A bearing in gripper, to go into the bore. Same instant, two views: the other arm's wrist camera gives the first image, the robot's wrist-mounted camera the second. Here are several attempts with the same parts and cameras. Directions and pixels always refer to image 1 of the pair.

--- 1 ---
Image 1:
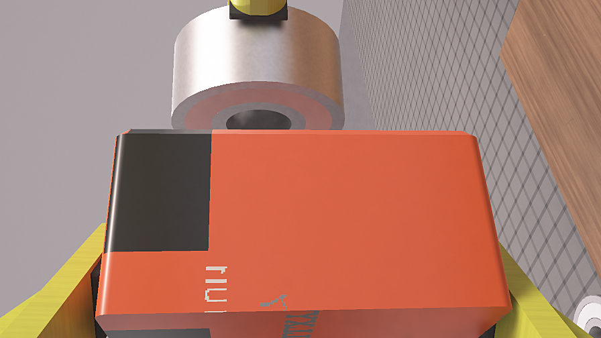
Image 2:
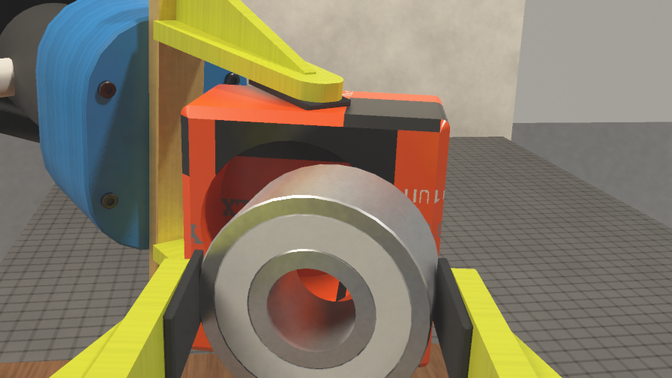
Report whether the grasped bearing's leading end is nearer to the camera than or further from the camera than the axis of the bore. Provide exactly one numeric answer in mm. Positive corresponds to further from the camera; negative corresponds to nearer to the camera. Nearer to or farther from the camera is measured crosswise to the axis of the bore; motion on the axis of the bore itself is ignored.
11.3
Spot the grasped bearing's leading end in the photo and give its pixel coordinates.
(258, 124)
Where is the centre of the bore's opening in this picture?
(272, 191)

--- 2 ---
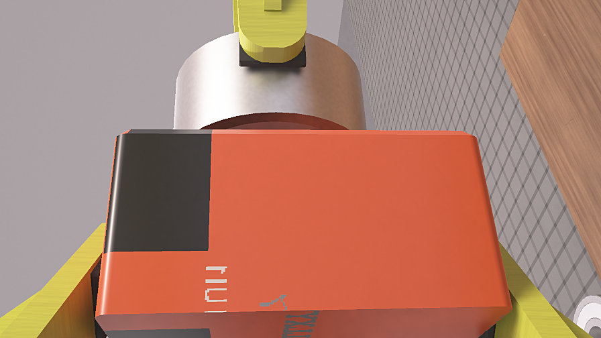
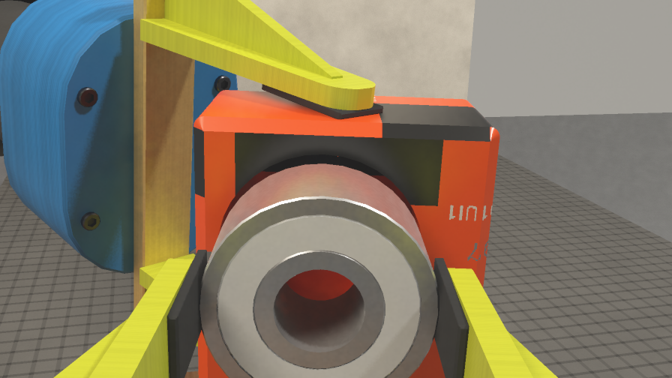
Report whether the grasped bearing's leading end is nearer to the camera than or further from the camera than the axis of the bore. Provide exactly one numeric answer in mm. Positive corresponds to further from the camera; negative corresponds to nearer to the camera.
0.1
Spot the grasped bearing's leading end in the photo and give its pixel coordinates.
(271, 168)
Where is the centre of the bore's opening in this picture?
(272, 191)

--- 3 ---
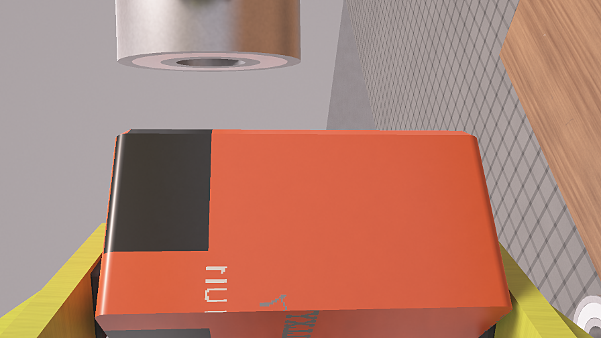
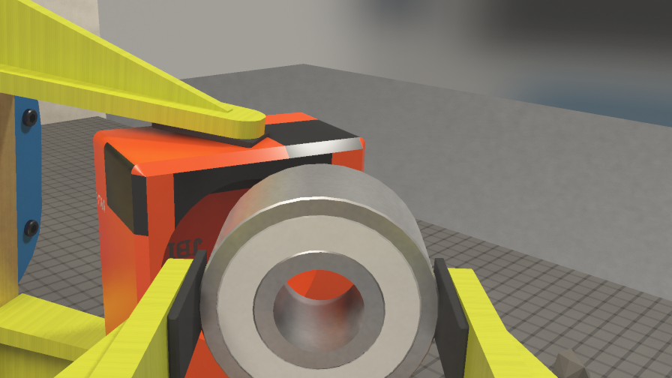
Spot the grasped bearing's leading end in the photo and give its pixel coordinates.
(211, 62)
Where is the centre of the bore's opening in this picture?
(272, 191)

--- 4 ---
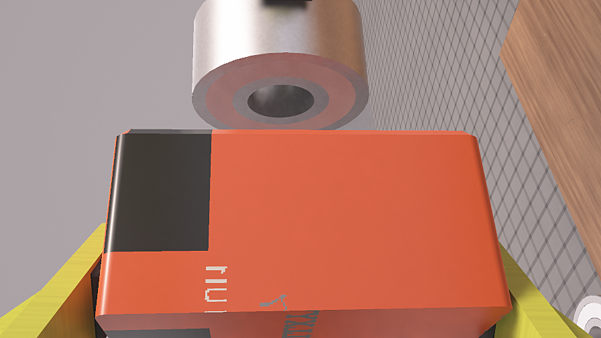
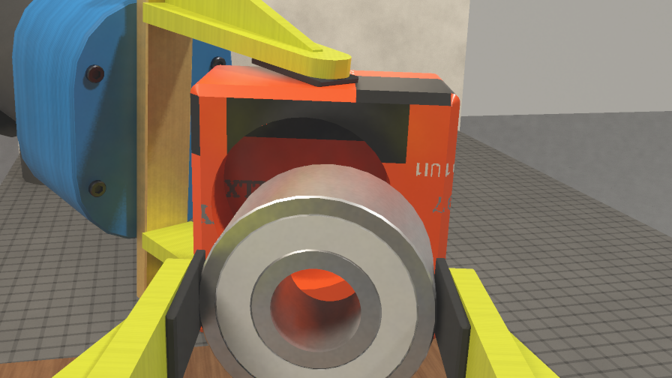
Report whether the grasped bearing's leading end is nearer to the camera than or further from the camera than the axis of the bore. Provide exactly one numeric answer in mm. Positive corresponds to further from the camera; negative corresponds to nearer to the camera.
5.9
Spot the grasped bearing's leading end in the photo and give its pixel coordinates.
(280, 101)
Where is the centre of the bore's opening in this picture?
(272, 191)

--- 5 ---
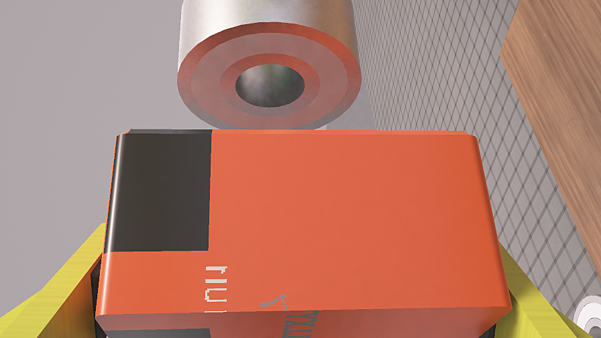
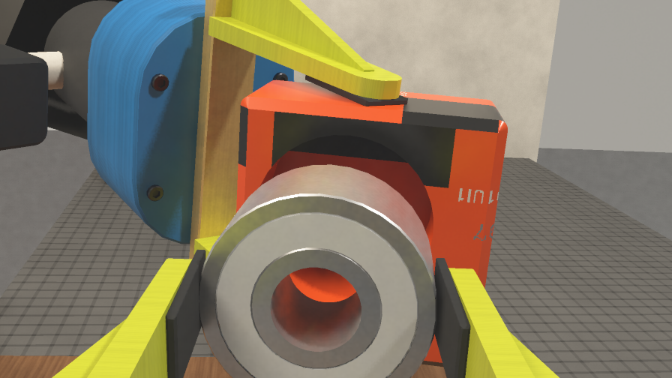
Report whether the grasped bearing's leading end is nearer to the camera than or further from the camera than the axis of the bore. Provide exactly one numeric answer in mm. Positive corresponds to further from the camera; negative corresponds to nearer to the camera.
-0.1
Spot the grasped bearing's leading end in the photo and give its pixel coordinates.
(270, 86)
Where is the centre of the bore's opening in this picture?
(272, 191)

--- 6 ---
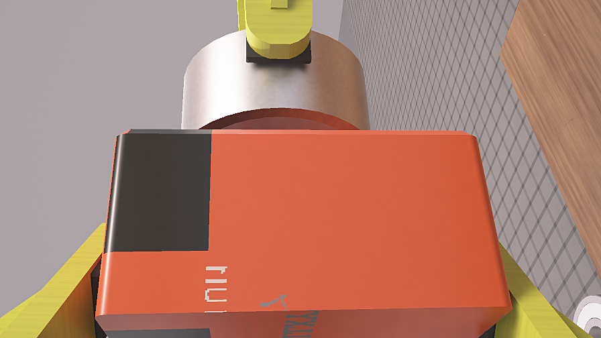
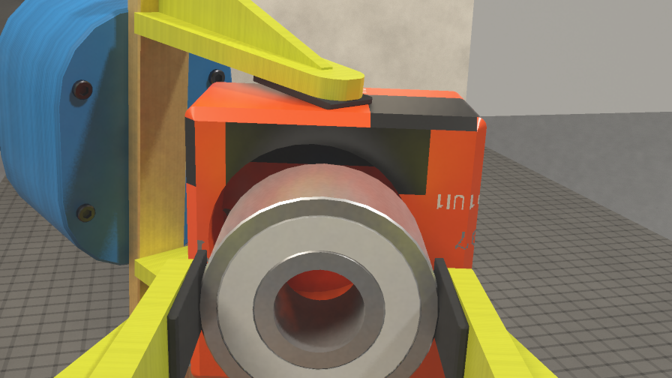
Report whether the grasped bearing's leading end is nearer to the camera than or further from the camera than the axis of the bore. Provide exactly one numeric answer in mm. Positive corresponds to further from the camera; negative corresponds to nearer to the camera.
2.3
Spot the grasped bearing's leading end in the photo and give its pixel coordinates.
(277, 162)
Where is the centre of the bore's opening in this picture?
(272, 191)
